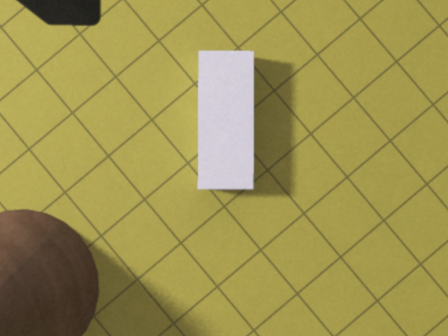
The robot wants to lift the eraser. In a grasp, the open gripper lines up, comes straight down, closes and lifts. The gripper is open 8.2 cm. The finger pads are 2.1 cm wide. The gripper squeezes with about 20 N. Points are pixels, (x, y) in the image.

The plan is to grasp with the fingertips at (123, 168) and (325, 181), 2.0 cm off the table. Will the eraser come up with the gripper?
No
